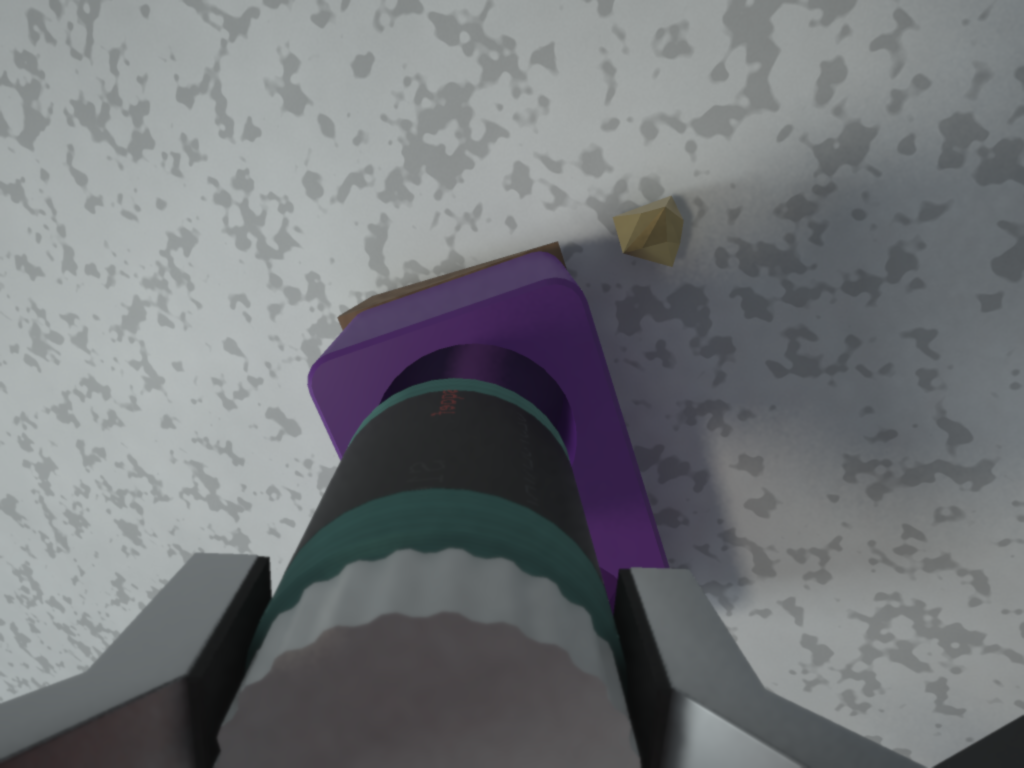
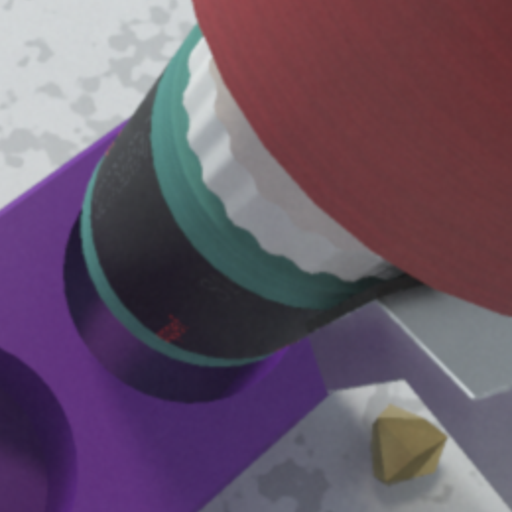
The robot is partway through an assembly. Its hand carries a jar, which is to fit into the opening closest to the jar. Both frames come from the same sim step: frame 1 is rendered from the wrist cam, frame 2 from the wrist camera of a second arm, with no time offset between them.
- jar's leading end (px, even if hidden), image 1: (458, 484)
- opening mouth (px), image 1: (475, 442)
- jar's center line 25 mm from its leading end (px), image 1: (452, 543)
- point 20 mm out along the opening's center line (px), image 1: (473, 477)
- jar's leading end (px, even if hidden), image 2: (209, 236)
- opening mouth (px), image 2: (186, 278)
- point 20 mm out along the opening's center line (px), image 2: (215, 254)
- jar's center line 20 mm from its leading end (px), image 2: (242, 207)
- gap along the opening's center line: 0.022 m
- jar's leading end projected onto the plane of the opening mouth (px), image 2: (177, 264)
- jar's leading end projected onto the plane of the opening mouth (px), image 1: (462, 445)
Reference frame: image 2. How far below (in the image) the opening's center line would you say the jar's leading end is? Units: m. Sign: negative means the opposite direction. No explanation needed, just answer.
-0.003
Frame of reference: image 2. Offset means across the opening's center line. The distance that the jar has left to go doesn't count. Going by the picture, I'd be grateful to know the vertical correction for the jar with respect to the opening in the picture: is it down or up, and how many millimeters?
Down, 3 mm
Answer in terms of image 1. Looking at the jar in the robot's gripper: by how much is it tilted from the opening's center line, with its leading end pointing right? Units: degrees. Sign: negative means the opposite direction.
0
